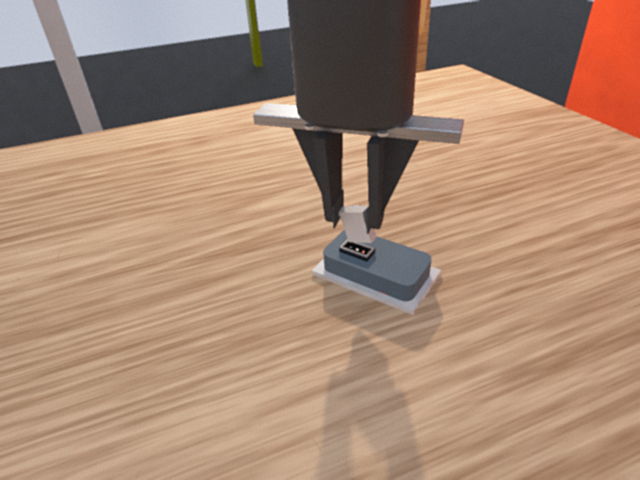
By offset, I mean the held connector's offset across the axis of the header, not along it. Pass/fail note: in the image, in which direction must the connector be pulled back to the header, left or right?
Left
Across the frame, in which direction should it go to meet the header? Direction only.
left
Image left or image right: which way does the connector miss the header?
Image right
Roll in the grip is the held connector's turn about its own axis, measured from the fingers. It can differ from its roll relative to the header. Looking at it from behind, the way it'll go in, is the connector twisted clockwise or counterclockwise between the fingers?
clockwise
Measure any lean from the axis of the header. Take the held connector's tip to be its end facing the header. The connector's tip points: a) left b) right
b
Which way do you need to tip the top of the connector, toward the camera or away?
toward
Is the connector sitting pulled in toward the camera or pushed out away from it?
Pulled in toward the camera, 2 mm.
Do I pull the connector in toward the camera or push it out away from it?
Push it out away from the camera, 2 mm.
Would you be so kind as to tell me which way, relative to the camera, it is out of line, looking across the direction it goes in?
Toward the camera
